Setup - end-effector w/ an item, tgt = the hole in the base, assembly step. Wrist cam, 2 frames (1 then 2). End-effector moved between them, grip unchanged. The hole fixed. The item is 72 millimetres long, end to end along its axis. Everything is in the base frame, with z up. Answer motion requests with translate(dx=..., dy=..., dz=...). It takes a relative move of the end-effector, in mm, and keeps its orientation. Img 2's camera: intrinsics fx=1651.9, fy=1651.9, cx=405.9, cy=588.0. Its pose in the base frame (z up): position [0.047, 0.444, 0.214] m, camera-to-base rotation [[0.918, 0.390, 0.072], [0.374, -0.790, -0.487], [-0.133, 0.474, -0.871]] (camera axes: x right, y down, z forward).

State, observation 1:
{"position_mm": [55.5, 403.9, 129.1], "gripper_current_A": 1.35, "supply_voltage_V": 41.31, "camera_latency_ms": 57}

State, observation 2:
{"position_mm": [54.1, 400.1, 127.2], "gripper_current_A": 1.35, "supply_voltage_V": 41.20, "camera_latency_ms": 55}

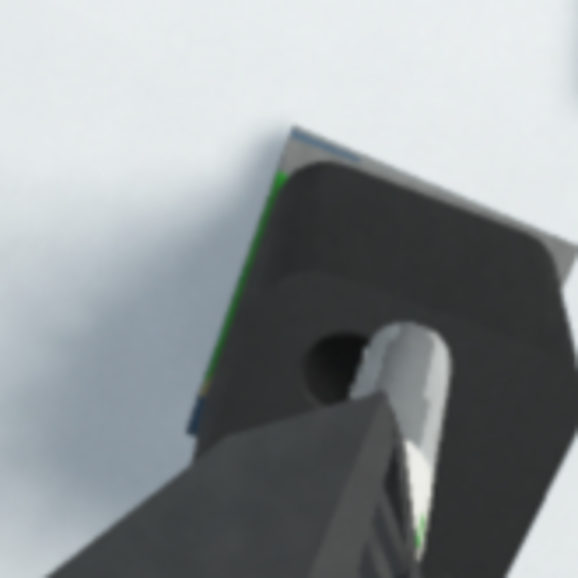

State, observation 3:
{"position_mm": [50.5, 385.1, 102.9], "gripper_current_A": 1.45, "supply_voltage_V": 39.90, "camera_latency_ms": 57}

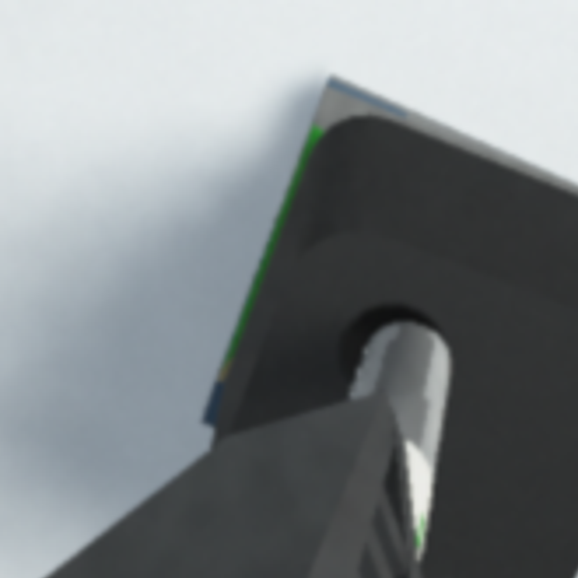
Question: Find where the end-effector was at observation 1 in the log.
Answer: [55.5, 403.9, 129.1]
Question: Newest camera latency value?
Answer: 57 ms
